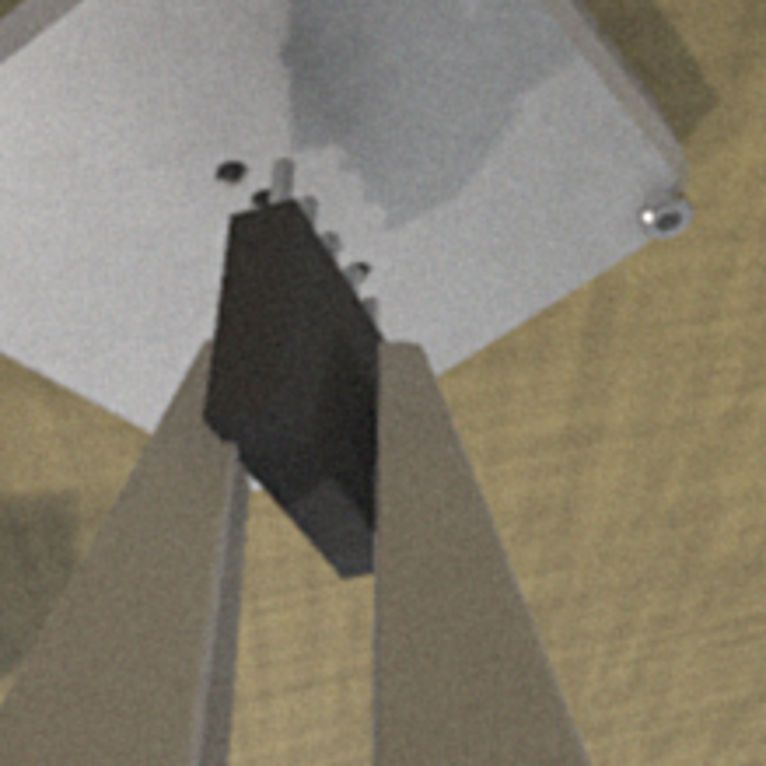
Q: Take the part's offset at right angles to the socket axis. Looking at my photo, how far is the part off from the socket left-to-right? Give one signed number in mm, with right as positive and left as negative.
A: +2.6 mm
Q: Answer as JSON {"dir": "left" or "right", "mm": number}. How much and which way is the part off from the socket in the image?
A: {"dir": "right", "mm": 2.6}
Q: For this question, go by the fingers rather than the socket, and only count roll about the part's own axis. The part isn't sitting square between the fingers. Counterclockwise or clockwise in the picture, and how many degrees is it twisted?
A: Counterclockwise, 23°
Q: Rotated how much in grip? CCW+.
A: +23°
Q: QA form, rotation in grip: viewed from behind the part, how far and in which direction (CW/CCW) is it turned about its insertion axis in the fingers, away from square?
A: 23° CCW
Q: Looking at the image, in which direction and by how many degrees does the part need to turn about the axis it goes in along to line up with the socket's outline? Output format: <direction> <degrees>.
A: counterclockwise 14
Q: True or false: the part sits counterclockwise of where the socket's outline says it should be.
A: False.
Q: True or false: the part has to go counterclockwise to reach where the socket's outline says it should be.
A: True.
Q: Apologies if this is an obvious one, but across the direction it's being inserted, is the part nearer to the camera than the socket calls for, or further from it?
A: nearer
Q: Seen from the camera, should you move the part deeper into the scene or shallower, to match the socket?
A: Deeper
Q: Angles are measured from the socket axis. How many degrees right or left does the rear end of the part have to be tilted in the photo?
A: 14° right.
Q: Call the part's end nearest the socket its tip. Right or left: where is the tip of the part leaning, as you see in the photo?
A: right
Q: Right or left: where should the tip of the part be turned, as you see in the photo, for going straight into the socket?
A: left
